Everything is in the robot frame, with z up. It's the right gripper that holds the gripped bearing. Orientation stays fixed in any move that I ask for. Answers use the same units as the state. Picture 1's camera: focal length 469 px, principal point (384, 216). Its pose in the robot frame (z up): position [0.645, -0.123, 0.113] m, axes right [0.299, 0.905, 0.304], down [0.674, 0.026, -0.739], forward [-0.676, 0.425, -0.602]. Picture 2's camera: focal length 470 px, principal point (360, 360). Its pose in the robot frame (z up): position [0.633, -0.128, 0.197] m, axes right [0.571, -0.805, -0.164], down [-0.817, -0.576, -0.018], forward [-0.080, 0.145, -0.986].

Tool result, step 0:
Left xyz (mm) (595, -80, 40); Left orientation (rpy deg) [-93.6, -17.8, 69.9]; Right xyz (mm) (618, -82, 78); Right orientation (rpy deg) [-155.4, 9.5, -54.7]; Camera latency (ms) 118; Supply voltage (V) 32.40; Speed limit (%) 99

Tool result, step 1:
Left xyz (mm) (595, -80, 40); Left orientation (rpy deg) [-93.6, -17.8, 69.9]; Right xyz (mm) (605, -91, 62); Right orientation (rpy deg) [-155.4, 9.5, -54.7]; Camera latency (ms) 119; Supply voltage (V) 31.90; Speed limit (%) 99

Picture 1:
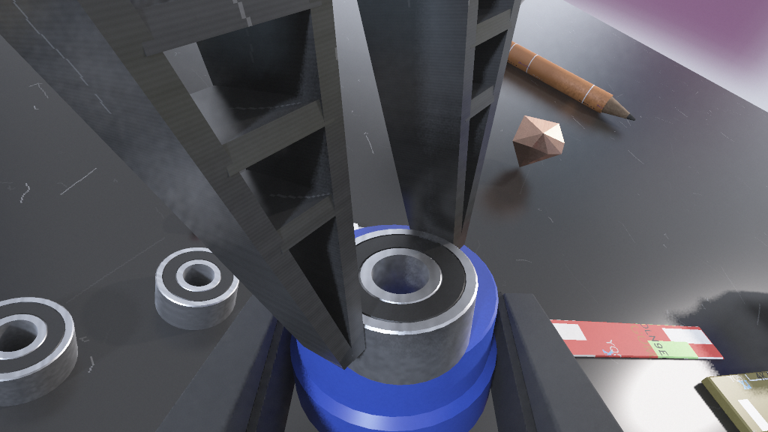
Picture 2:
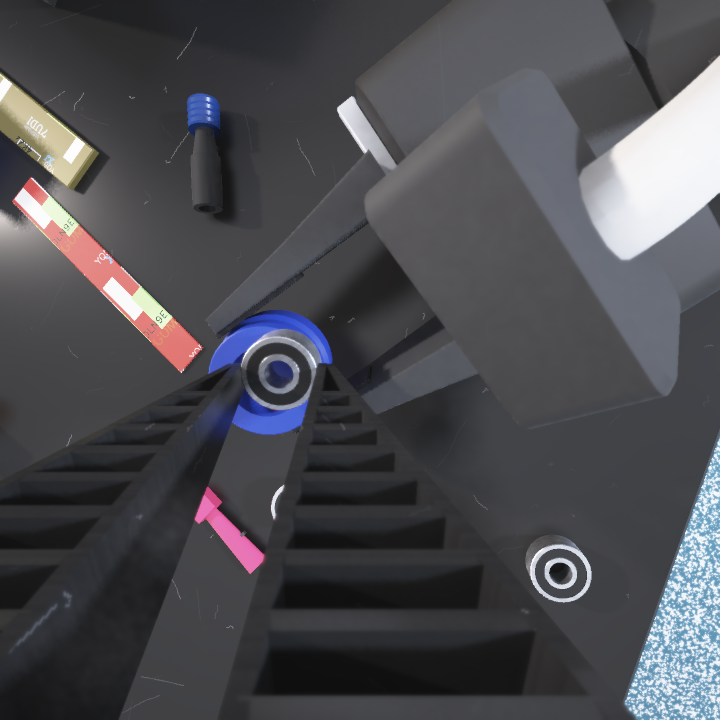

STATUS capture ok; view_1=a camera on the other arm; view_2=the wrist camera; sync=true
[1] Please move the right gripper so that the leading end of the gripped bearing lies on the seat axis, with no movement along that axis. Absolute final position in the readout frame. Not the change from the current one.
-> (596, -88, 61)
